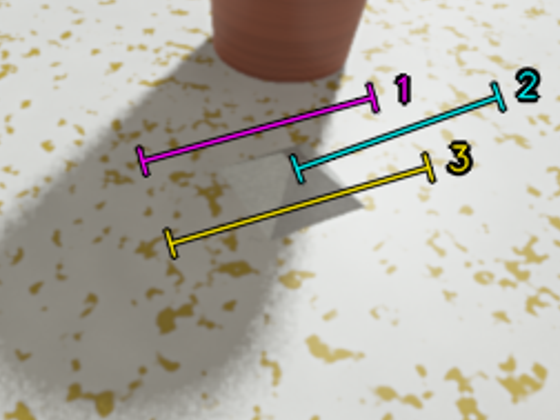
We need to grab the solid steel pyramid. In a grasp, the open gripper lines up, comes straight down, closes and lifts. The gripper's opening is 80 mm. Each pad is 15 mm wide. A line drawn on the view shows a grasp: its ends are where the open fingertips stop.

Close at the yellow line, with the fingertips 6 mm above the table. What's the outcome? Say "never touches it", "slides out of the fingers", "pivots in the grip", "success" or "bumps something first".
slides out of the fingers
